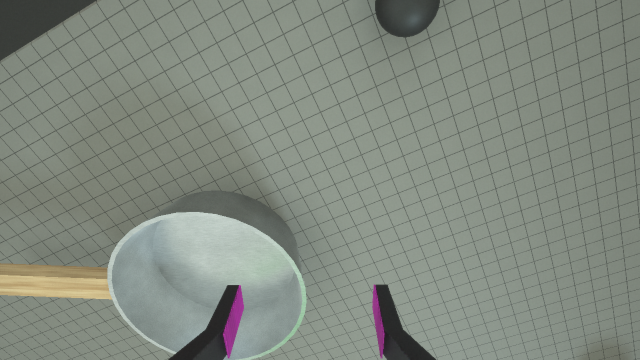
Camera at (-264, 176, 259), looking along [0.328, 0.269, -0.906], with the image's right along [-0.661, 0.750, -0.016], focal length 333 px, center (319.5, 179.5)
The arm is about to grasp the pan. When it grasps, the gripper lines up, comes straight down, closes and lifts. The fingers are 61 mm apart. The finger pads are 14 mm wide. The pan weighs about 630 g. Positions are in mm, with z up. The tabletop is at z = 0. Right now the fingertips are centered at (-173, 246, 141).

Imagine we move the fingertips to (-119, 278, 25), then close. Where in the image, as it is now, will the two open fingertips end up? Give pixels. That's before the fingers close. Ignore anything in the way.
(266, 249) and (336, 249)

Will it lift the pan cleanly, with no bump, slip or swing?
No.
